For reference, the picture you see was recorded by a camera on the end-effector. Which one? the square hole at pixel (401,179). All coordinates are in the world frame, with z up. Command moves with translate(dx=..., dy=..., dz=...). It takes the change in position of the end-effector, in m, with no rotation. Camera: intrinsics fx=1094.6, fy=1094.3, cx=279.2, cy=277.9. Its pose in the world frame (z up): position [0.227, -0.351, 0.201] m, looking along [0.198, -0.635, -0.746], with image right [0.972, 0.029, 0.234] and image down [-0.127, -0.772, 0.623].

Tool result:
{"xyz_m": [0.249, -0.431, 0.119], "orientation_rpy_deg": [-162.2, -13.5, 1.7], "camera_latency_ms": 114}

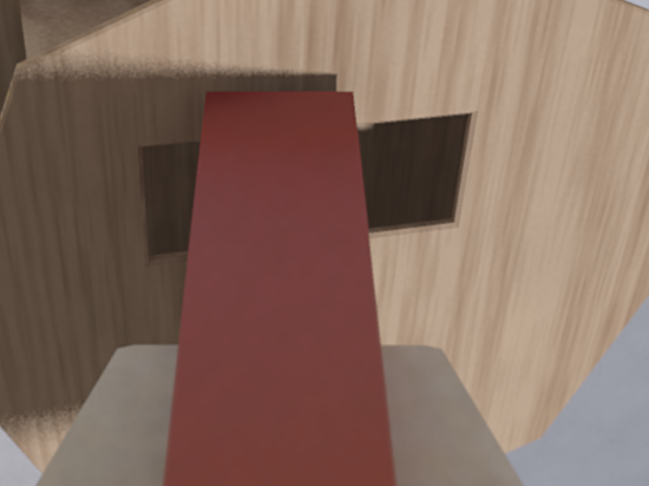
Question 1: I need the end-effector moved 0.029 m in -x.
translate(dx=-0.029, dy=0.000, dz=0.000)
